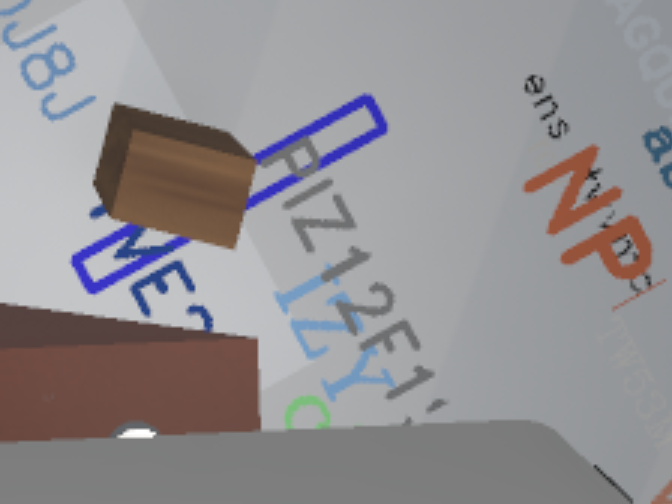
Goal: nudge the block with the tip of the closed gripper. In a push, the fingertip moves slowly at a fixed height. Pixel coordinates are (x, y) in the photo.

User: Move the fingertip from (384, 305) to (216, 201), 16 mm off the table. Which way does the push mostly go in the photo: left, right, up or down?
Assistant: left

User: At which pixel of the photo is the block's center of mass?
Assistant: (171, 173)

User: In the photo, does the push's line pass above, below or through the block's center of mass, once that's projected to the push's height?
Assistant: Through it

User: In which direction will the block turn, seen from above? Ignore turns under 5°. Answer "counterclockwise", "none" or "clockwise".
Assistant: none
